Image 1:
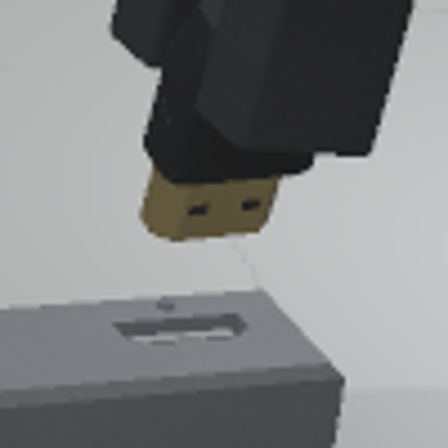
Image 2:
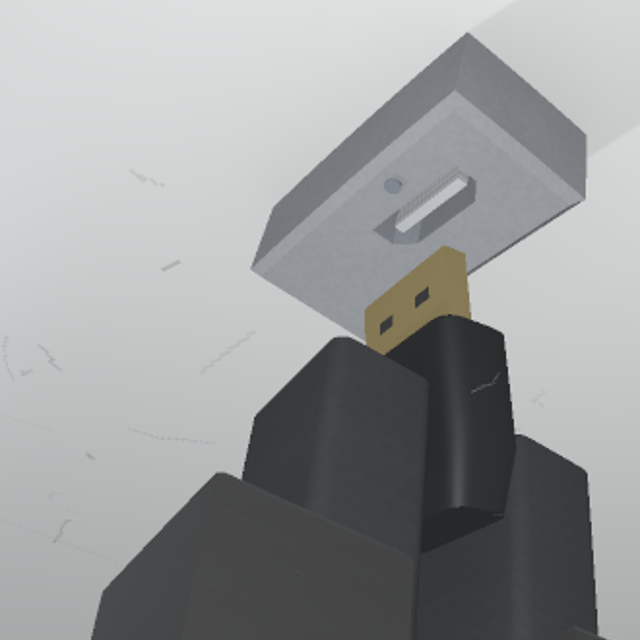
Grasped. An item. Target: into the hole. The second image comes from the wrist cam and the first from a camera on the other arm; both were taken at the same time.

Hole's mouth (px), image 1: x=184, y=329
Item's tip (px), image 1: x=207, y=225
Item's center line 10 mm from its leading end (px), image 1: x=229, y=150
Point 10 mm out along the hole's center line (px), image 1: x=196, y=243
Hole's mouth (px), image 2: x=428, y=211
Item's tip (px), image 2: x=419, y=283
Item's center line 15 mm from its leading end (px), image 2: x=427, y=411
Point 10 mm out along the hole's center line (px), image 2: x=416, y=272
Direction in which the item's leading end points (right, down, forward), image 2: [-0.08, -0.93, 0.37]
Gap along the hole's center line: 12 mm
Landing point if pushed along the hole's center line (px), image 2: x=434, y=207
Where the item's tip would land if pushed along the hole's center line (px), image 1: x=192, y=328
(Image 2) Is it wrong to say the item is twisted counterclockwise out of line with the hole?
No
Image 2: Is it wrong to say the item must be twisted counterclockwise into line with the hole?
Yes
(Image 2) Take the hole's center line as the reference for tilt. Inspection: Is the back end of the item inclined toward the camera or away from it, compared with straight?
The back end is inclined 8° away from the camera.
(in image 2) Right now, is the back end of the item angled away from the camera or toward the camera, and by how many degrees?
Away from the camera, 8 degrees
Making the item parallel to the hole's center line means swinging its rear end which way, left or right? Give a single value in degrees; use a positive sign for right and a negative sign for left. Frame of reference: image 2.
-12
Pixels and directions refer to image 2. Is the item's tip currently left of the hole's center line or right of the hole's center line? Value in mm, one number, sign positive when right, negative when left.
1
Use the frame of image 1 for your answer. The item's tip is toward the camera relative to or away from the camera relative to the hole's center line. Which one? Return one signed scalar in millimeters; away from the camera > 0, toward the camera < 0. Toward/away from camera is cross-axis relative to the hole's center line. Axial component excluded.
0
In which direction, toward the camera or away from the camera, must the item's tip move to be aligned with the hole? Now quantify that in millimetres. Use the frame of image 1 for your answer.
0 mm
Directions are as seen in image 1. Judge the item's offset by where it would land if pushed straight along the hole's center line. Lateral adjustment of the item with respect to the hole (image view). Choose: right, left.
Left
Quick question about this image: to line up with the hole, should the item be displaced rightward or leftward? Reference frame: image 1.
It should be displaced leftward.
